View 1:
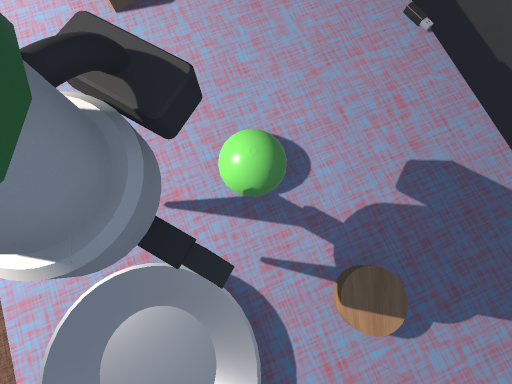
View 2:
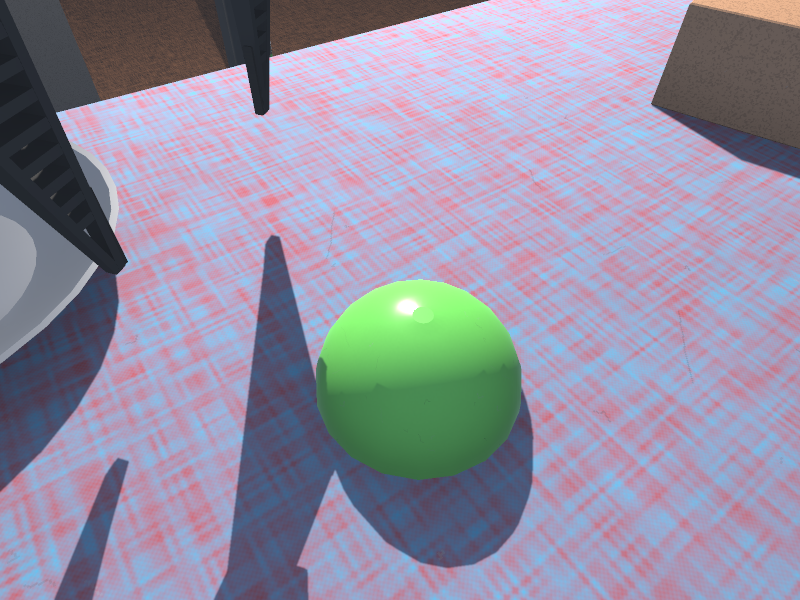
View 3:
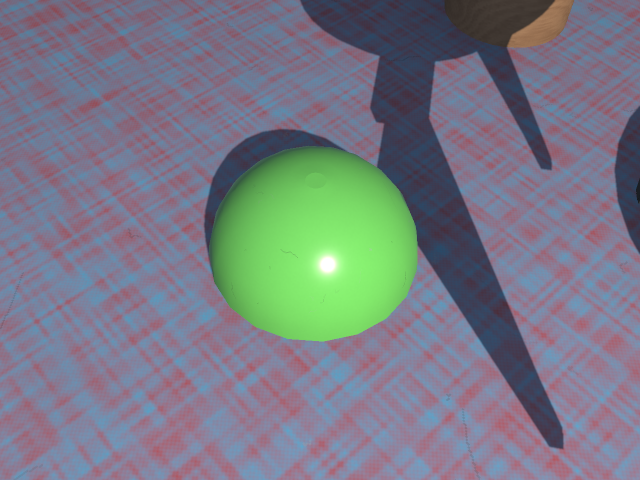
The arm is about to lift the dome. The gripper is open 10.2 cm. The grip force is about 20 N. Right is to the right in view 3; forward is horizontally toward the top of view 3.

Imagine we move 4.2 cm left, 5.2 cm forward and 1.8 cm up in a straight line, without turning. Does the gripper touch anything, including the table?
No.
